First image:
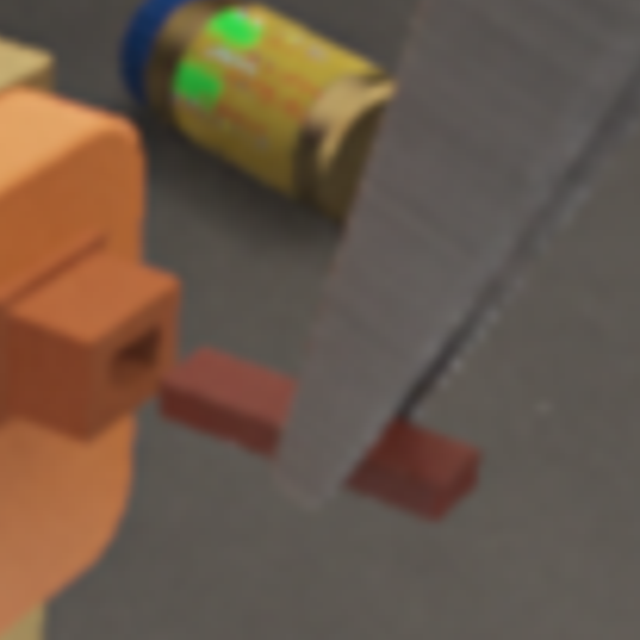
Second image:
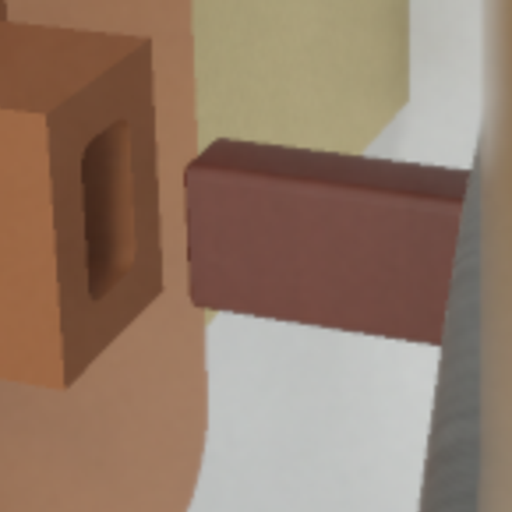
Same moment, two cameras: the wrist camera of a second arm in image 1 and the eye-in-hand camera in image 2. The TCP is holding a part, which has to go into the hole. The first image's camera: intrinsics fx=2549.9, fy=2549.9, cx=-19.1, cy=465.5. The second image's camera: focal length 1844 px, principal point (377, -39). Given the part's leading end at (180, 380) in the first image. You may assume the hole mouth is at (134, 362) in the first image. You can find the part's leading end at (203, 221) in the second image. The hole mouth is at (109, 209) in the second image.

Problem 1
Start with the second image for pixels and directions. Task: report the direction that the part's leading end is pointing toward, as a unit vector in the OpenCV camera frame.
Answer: [-0.94, -0.09, 0.32]
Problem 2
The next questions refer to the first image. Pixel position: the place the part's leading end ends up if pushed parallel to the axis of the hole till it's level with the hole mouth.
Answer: (134, 363)
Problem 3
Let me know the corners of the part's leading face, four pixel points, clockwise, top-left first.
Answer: (157, 378), (204, 343), (202, 383), (155, 418)
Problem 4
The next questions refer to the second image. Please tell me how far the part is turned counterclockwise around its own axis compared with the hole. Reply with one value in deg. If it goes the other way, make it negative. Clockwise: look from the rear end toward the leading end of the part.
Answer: 0
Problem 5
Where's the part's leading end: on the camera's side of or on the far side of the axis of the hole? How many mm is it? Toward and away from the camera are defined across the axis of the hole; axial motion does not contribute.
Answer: Far side, 0.1 mm
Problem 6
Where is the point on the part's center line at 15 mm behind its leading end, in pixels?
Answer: (416, 252)
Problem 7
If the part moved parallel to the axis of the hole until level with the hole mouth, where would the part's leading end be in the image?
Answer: (110, 207)
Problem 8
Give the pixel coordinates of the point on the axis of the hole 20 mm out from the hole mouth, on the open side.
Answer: (388, 250)
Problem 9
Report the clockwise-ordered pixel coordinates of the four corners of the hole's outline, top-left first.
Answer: (79, 149), (128, 111), (136, 264), (89, 309)
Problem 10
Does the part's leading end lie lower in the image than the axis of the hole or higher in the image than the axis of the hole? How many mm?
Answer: Higher, 0.1 mm
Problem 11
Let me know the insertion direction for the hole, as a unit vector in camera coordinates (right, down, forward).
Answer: [-0.94, -0.09, 0.32]
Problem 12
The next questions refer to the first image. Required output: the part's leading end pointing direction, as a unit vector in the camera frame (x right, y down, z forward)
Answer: [-0.80, -0.33, 0.50]
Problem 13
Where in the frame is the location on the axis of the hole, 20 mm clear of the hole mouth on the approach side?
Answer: (270, 414)
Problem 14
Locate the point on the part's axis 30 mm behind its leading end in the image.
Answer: (393, 461)
